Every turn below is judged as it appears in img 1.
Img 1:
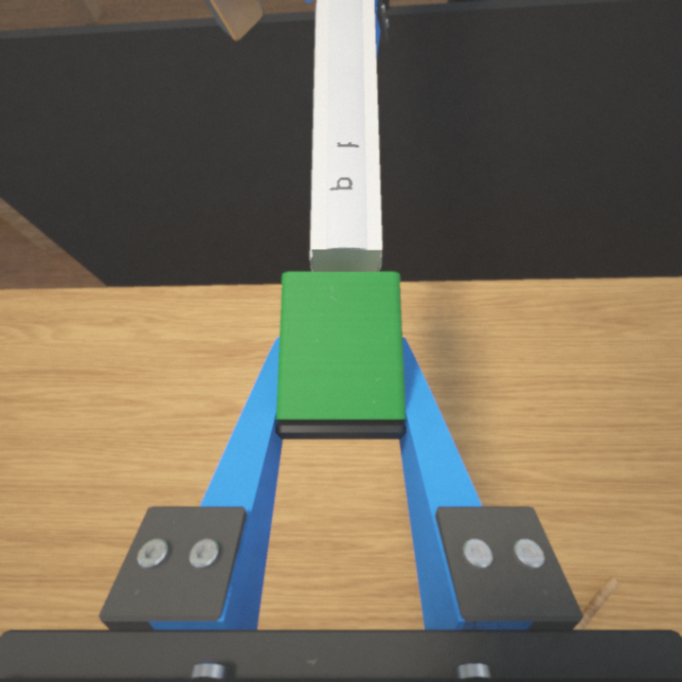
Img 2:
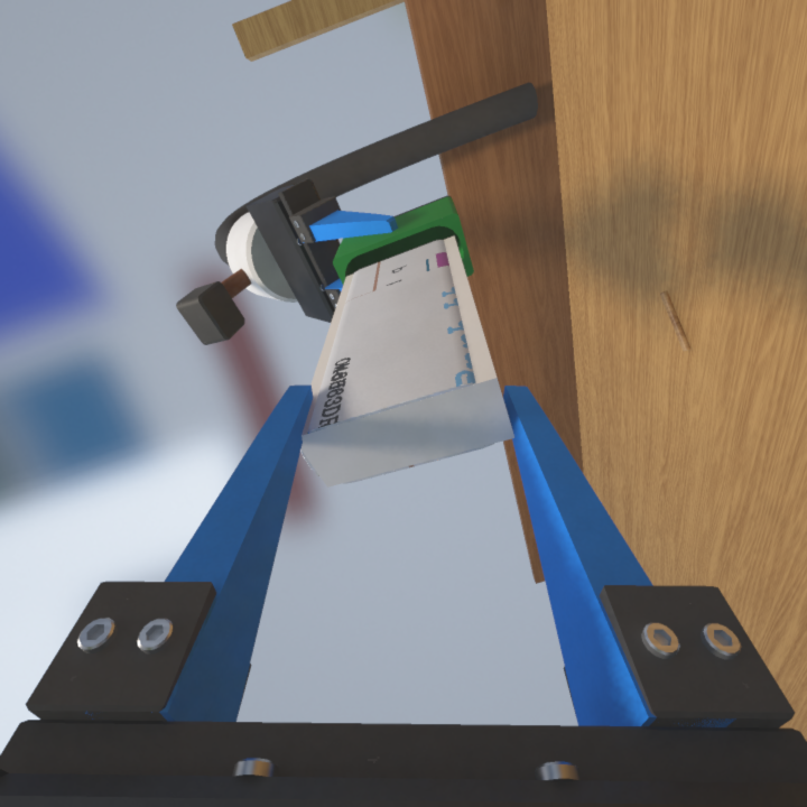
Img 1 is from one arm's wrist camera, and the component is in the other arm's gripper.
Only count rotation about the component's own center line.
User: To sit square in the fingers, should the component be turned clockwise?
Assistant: No

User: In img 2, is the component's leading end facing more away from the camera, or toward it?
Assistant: Away
